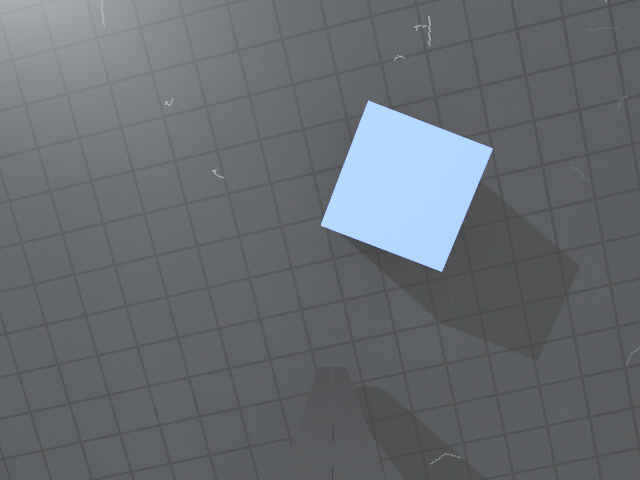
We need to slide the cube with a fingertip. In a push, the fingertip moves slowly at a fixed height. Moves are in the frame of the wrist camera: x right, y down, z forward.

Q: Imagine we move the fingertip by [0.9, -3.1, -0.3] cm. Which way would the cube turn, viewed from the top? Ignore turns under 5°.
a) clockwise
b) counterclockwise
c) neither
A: c

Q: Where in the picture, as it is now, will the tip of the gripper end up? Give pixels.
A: [378, 225]

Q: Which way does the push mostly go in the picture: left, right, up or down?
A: up

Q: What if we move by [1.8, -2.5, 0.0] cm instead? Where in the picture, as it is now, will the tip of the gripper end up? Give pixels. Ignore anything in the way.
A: [417, 254]

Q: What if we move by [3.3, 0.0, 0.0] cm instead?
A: [492, 376]
